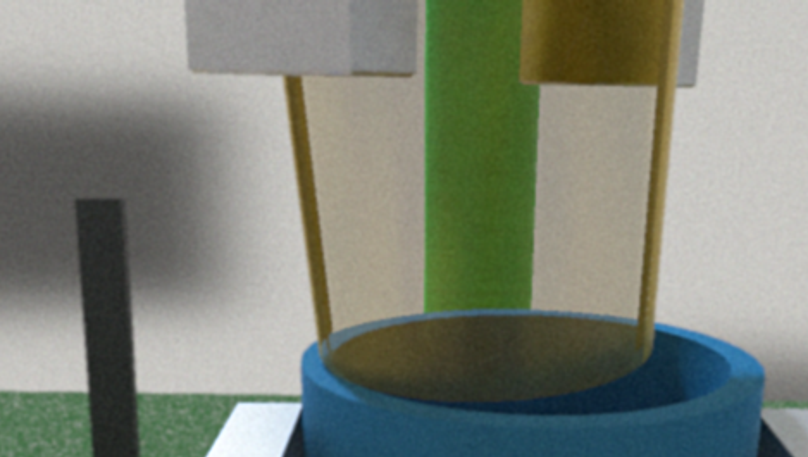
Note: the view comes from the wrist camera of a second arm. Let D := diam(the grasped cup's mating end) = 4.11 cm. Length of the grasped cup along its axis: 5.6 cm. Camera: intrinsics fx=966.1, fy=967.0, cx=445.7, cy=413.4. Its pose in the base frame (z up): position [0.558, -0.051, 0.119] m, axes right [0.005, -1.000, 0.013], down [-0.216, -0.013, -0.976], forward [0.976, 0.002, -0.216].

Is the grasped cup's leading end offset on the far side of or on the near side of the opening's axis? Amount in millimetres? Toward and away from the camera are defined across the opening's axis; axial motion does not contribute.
1.3 mm to the near side
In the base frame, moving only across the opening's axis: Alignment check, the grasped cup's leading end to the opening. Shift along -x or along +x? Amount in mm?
0.9 mm +x
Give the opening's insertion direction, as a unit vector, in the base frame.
[0.09, 0.00, -1.00]
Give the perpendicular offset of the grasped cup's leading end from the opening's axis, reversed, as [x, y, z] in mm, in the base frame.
[0.9, -5.7, 0.1]
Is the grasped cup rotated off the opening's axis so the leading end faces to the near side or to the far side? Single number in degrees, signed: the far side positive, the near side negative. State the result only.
+5
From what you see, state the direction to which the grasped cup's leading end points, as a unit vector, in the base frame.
[0.17, -0.05, -0.98]
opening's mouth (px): (528, 355)
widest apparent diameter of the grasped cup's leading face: 333 px
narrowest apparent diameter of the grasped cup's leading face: 105 px
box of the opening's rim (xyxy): [332, 314, 730, 415]
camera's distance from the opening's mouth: 12.3 cm
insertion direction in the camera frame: [-0.01, 0.95, 0.31]
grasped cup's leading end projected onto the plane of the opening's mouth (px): (484, 356)
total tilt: 5°
